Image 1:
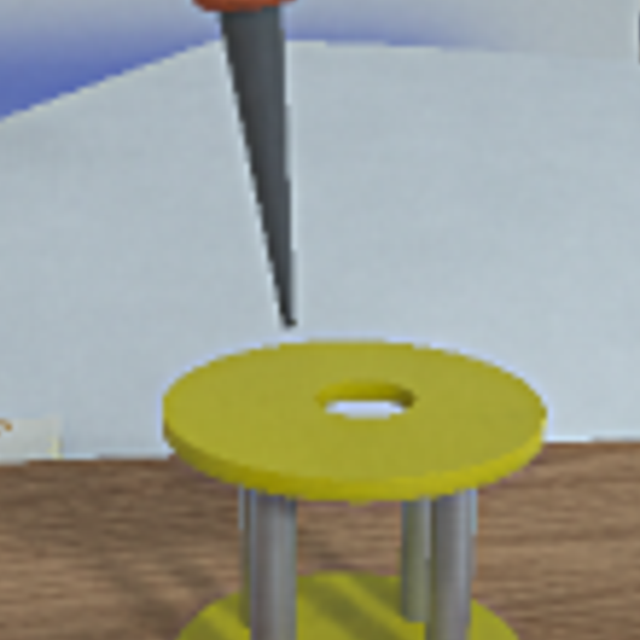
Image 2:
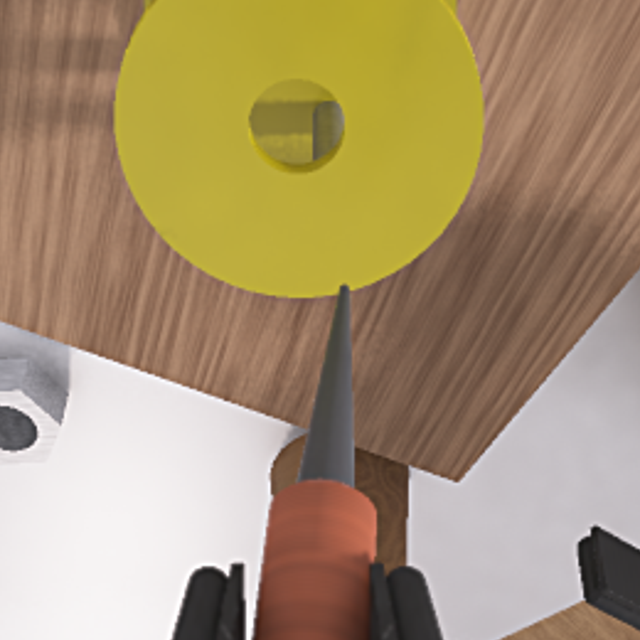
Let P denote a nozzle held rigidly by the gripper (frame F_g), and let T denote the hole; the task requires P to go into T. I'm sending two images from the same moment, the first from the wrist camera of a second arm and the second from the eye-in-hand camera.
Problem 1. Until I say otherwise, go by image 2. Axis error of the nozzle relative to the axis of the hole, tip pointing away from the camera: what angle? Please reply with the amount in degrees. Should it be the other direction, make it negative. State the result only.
-5
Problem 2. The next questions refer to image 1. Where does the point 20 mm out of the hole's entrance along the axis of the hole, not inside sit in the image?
(369, 225)
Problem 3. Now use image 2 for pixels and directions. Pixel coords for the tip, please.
(344, 288)
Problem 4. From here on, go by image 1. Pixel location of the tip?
(289, 326)
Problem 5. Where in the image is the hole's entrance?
(365, 397)
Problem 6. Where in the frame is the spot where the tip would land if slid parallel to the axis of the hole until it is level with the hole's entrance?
(289, 437)
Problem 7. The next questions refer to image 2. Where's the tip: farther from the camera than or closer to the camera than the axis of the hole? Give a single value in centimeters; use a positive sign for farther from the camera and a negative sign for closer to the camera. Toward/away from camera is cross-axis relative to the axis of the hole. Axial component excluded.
1.35
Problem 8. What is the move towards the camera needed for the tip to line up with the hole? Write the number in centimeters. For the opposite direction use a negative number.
1.35
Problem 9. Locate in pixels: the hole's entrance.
(296, 128)
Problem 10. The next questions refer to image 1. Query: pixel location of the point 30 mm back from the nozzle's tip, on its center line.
(253, 34)
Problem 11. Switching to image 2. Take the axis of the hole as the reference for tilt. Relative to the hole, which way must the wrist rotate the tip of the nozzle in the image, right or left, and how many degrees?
Left, 5 degrees
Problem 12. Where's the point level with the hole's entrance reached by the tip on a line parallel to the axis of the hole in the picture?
(342, 231)
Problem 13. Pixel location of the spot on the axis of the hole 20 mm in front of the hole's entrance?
(295, 223)
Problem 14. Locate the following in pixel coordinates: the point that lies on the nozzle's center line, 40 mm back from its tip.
(317, 565)
